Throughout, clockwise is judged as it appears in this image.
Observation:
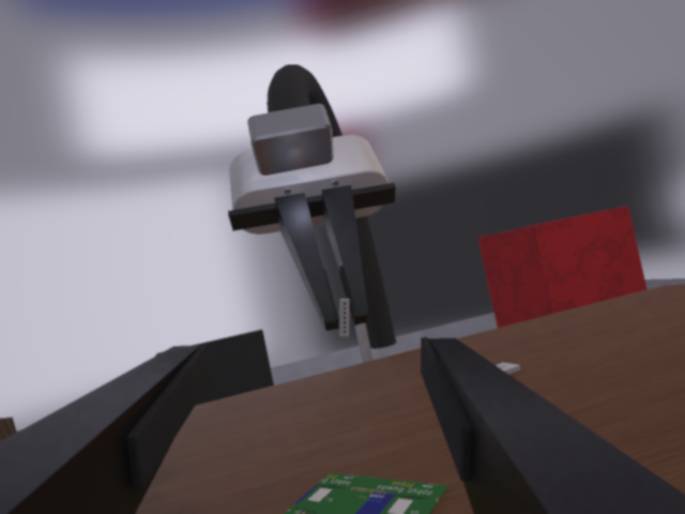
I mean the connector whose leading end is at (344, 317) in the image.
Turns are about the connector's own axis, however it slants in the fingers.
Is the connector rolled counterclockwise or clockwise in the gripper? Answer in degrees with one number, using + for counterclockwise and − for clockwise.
-12
